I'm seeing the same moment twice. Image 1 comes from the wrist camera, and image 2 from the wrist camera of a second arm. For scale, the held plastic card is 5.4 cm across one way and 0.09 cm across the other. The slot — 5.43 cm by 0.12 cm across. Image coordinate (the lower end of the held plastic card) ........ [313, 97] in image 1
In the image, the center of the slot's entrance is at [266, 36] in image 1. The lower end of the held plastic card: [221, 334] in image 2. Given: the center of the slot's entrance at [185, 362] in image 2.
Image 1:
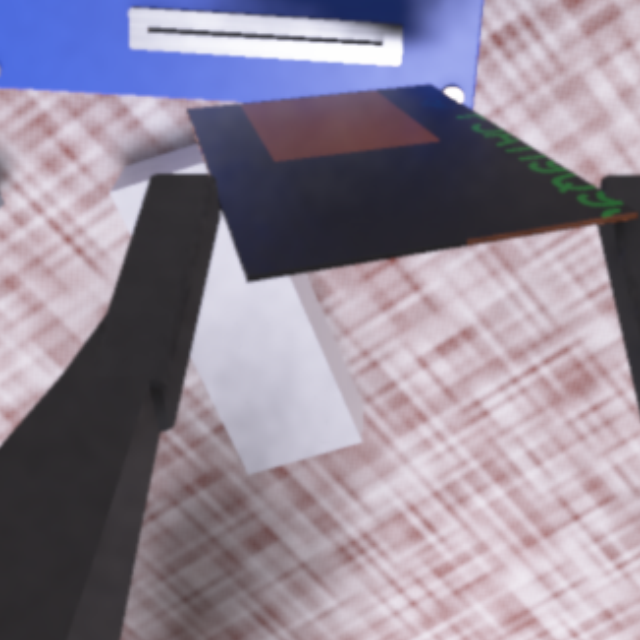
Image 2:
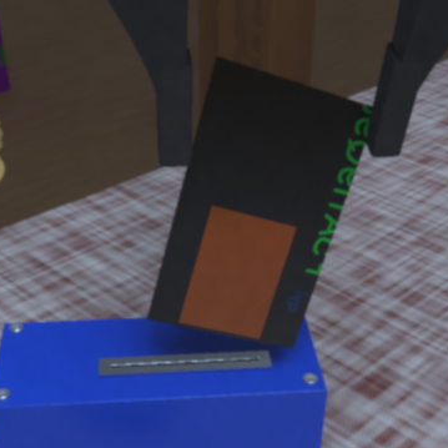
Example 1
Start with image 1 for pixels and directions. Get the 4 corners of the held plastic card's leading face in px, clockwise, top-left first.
[193, 107], [424, 83], [424, 87], [193, 111]

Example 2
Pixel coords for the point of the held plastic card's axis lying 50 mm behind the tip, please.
[378, 164]

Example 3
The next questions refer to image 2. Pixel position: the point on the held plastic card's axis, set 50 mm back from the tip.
[264, 196]

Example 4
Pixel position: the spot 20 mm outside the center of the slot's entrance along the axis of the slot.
[183, 318]

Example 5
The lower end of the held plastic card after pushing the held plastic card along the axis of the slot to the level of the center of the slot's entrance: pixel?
[221, 371]

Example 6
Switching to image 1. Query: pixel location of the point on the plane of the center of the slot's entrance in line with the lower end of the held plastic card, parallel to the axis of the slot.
[320, 65]

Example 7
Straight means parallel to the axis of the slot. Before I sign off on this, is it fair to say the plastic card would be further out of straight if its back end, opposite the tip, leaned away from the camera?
No

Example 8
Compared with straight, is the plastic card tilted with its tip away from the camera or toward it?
It's tilted with its tip away from the camera.

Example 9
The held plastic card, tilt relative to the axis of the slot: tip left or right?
Left

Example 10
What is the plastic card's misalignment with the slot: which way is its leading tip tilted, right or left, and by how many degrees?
Left, 14 degrees

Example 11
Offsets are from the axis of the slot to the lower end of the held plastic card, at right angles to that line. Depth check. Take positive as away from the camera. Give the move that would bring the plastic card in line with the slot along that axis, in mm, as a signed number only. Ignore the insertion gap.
-3.4

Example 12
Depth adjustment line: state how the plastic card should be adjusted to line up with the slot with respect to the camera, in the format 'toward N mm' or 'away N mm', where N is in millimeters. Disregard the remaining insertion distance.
toward 3.4 mm

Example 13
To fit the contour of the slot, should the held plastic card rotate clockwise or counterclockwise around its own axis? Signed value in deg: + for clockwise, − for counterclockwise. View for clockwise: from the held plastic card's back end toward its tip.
3

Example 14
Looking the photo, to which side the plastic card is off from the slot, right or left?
Right

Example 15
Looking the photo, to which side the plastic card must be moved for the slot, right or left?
Left
